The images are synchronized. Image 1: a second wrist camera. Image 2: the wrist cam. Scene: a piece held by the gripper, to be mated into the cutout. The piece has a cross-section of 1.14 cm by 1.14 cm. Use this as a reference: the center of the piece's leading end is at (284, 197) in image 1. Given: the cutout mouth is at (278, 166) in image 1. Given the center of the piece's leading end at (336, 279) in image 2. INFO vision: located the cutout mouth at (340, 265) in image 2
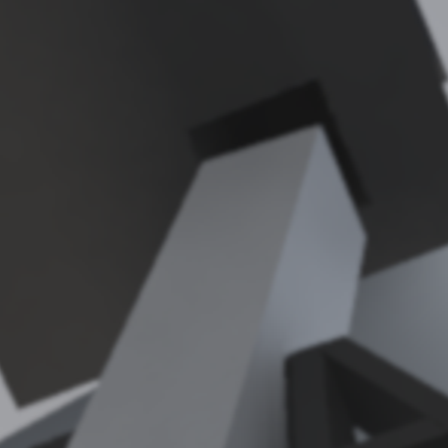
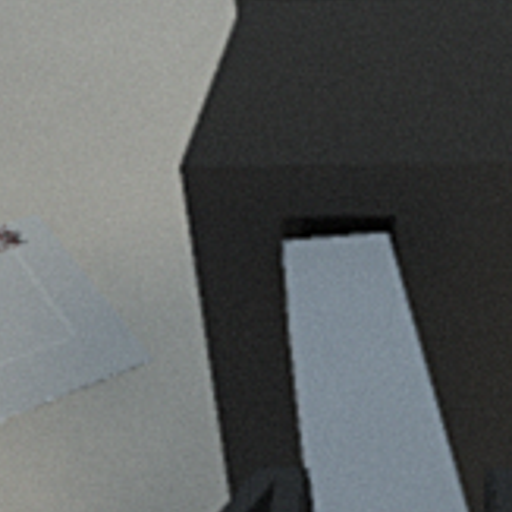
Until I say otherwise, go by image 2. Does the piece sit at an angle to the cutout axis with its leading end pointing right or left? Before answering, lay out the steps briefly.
Leading end at (336, 279)
30 mm back along its center line: (372, 465)
If it were straight, that would be at (319, 473)
The difference has a component of 52.1 px right
At about 11.36 px/mm, that's 52.1 / 11.36 = 4.6 mm
Its tail end leans asin(4.6 / 30) = 9° that way, so its leading end points left
Answer: left
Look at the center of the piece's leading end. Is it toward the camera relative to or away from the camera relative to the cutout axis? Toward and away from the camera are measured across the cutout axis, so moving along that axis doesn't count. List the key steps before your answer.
Image 2: leading end at (336, 279), cutout at (340, 265)
Image 1: leading end at (284, 197), cutout at (278, 166)
Let g be the gap along the axis, d the offset away from image 2's camera, and s the offset to the right in image 2
s ≈ -0.2 mm
In image 2 it looks 1.5 mm out along the axis: 0.56 g + 0.83 d = 1.5
In image 1 it looks 2.8 mm out along the axis: 0.32 g - 0.91 d + 0.25 s = 2.8
Solving: g = 4.8 mm, d = -1.4 mm
Answer: toward
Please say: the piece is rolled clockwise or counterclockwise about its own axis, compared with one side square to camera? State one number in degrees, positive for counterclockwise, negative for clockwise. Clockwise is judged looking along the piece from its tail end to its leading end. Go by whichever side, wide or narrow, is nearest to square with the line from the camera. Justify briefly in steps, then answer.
Across its leading end, its midline runs from (289, 283) to (383, 275)
Square to the camera, that would run from (290, 288) to (383, 270)
So it's rolled about 7° clockwise
Answer: -7
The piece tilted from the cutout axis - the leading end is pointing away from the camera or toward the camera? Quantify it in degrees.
away, 2°
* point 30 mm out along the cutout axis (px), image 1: (278, 298)
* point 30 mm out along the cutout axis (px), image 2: (324, 446)
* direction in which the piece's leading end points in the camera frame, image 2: [-0.17, -0.51, 0.84]
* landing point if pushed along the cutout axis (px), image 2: (339, 255)
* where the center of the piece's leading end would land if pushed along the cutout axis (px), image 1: (284, 180)
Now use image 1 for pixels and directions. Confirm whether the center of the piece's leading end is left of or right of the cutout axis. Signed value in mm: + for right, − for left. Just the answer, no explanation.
0.6
